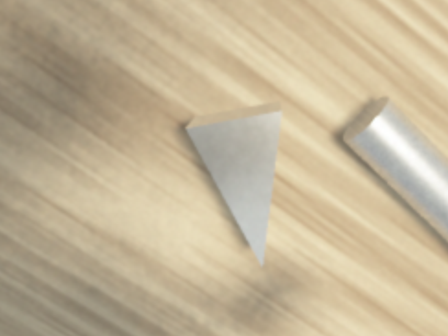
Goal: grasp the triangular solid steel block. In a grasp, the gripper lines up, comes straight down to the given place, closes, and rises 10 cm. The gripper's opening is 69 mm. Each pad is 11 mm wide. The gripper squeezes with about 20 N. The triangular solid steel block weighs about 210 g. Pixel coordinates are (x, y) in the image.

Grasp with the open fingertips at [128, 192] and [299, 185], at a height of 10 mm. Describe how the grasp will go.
It's held firmly, and lifts cleanly.
